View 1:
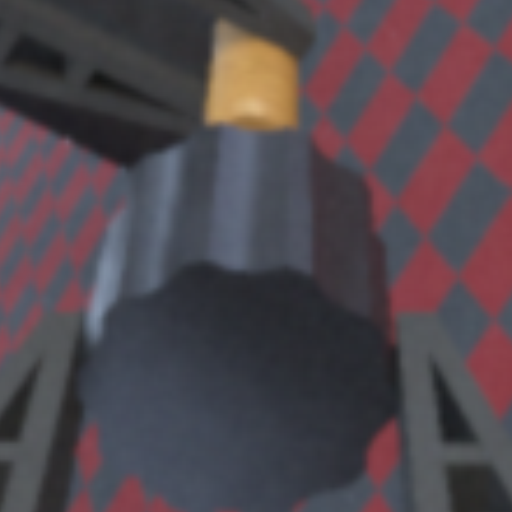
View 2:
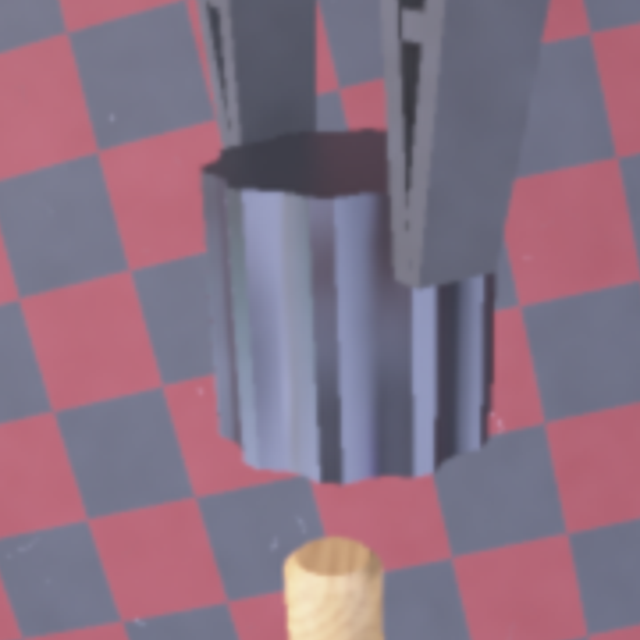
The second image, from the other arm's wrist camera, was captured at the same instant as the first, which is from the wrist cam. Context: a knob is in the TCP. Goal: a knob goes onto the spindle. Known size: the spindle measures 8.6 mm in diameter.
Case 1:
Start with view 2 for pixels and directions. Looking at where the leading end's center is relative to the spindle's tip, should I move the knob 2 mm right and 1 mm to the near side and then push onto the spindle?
No. That move goes the wrong way. Shift the knob 2 mm left and 1 mm to the near side. Then push it straight on.
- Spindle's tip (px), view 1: (250, 147)
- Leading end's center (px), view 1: (246, 244)
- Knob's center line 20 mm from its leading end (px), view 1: (238, 379)
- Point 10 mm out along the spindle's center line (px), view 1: (247, 200)
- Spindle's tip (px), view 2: (332, 556)
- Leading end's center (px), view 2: (356, 418)
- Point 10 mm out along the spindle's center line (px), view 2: (328, 455)
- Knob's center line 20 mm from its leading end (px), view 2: (350, 187)
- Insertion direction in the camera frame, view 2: [0.01, 0.90, 0.43]
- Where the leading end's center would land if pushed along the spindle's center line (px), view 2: (360, 547)
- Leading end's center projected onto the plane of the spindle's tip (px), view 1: (250, 175)

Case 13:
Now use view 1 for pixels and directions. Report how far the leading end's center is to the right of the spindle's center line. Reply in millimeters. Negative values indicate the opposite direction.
0
